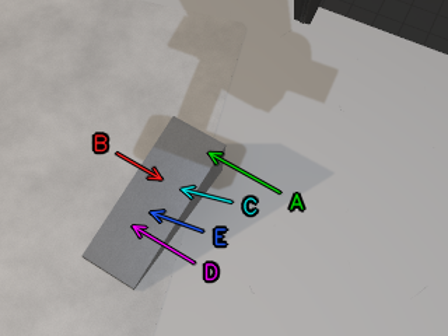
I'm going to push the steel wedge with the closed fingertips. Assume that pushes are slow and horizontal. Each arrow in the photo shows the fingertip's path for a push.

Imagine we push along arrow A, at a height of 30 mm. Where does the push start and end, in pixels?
From [279, 192] to [209, 153]

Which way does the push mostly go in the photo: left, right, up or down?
left

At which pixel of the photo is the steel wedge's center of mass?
[166, 188]

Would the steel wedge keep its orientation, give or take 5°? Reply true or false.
false
